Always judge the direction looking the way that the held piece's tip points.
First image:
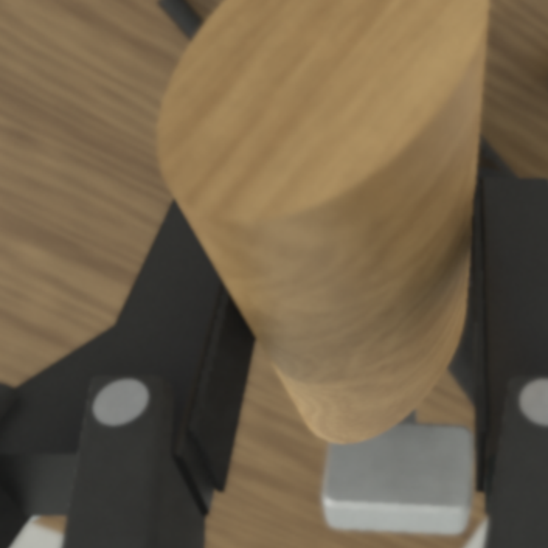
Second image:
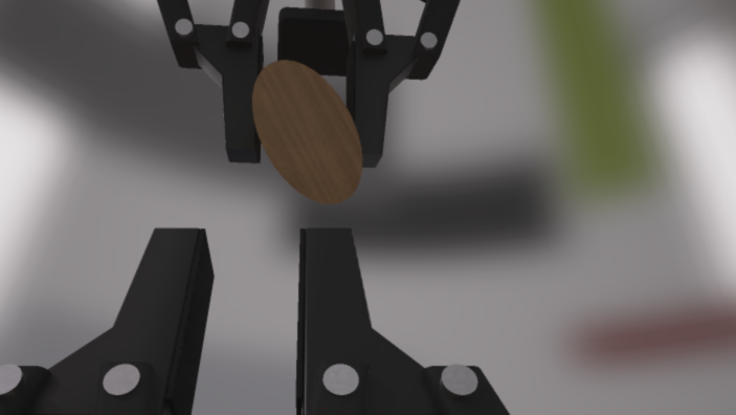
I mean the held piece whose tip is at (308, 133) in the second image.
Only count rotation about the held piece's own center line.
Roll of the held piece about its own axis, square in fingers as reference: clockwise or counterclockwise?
clockwise
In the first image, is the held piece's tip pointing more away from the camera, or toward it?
away
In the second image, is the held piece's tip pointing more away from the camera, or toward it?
toward
